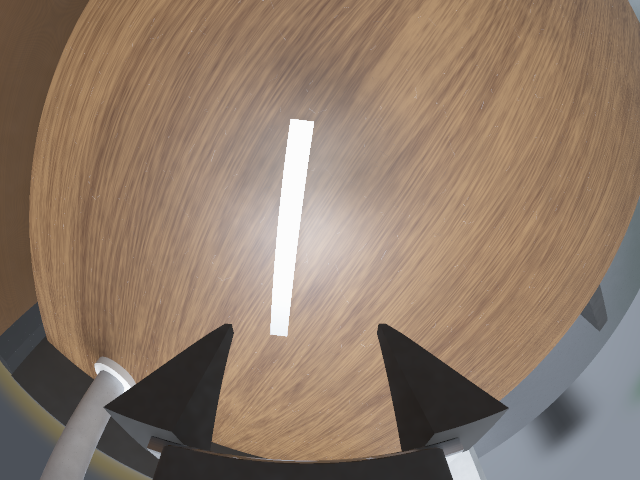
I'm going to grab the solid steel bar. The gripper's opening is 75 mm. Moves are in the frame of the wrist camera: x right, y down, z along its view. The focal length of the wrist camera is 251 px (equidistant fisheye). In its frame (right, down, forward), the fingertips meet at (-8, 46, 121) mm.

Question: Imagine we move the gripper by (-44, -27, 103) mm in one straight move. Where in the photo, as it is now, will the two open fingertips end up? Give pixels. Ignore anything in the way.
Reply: (224, 259) and (304, 260)

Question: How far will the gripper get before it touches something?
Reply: All the way
